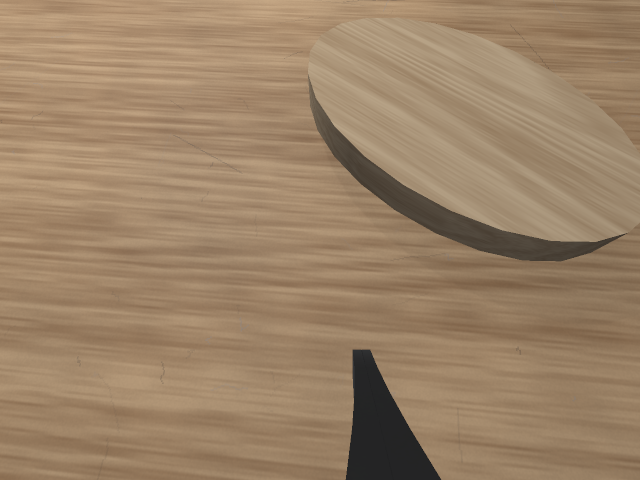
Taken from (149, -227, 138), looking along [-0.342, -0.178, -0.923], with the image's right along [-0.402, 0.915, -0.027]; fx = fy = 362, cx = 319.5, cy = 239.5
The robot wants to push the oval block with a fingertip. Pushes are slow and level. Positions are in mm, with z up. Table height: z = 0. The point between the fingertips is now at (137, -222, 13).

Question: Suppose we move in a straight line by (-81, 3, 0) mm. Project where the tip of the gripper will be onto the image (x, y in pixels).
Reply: (441, 170)

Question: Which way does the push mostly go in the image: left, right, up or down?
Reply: up

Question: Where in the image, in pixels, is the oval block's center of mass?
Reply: (455, 129)

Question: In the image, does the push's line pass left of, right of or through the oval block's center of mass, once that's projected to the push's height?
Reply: Through it

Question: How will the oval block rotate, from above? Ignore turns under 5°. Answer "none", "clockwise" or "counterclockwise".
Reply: none
